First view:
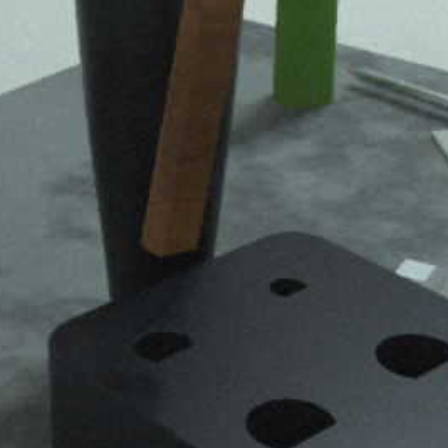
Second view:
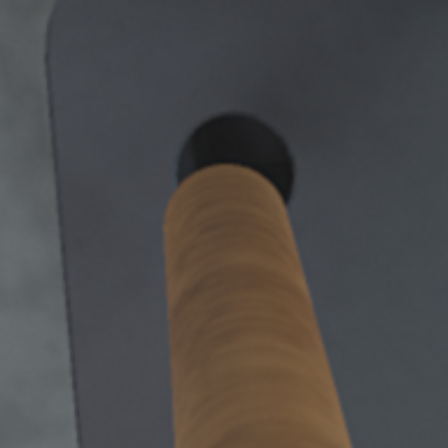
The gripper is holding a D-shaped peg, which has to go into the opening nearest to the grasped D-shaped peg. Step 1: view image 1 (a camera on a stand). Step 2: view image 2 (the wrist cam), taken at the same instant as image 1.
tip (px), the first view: (169,245)
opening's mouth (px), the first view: (163,344)
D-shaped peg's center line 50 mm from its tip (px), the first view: (208,34)
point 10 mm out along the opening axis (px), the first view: (163,307)
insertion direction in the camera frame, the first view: [0.01, 0.92, 0.40]
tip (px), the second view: (226,228)
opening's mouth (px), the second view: (234,177)
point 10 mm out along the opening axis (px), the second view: (226,196)
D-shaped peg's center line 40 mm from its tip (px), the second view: (251,386)
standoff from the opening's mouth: 25.2 mm
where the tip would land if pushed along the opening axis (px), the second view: (247,178)
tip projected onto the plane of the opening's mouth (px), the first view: (168,342)

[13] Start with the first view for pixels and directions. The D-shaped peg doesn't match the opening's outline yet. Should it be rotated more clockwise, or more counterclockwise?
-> It should be rotated more counterclockwise.

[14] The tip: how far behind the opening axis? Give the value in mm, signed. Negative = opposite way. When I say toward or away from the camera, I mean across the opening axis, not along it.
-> 1.0

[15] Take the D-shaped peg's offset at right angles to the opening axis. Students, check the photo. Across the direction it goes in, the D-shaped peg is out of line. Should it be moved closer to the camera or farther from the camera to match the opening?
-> Closer

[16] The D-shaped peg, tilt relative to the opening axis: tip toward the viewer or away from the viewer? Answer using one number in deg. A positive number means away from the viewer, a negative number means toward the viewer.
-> -2

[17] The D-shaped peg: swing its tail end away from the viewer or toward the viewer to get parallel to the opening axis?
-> toward

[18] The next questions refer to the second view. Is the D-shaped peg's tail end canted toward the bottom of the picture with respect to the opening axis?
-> yes
